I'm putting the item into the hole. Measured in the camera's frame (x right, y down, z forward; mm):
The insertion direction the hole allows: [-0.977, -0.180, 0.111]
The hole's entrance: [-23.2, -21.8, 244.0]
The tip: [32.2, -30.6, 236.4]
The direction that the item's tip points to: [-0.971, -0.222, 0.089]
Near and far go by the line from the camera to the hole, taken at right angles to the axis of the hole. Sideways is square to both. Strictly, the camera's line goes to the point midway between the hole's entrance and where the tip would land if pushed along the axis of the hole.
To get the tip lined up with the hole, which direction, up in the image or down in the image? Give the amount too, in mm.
down, 19 mm

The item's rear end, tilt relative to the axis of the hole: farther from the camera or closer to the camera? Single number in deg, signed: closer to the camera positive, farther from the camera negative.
-1

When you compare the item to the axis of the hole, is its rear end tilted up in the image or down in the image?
down
